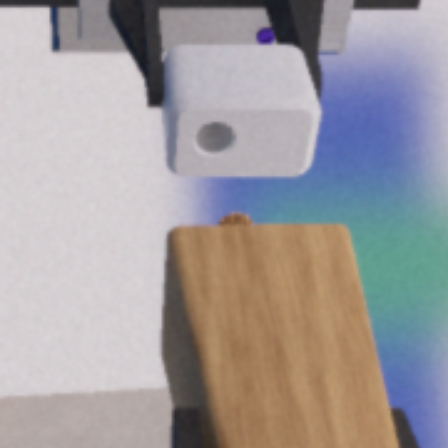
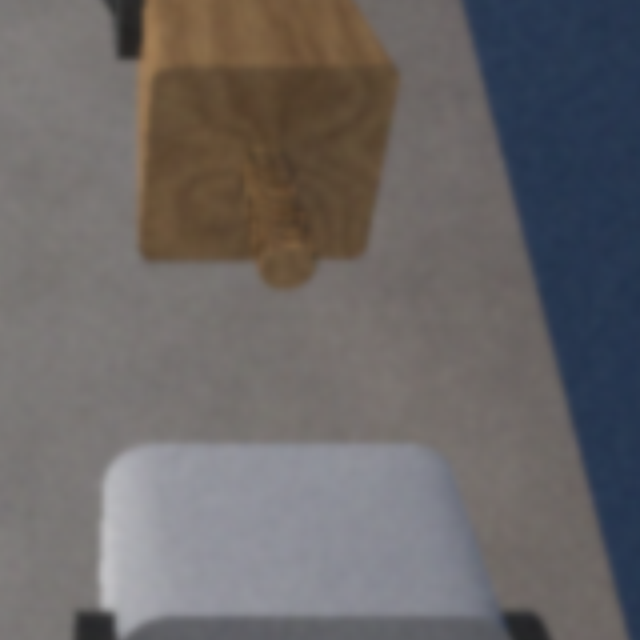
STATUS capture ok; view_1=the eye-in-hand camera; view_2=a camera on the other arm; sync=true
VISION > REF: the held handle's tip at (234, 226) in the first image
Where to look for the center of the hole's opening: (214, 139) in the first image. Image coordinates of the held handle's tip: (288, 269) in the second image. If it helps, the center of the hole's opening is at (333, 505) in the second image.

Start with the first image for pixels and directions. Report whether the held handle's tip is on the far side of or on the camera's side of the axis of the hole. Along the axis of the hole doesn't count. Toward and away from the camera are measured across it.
Camera's side

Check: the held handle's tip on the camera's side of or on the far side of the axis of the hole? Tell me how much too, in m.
0.0040 m to the camera's side

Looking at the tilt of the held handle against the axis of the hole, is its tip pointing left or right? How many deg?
2° left

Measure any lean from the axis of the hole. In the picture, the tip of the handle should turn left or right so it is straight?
right

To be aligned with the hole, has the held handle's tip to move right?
No

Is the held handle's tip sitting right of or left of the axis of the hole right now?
Right

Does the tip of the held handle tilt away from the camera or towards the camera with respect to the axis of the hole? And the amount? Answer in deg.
5° away

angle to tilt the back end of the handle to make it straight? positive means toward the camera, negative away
-5°
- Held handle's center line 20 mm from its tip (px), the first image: (253, 309)
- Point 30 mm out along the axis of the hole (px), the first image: (232, 248)
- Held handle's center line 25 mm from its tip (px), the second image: (253, 126)
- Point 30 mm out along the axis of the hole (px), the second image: (282, 299)
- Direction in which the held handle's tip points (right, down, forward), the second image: [0.02, 0.66, -0.75]
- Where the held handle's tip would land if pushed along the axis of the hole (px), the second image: (340, 469)
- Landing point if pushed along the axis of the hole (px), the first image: (216, 121)
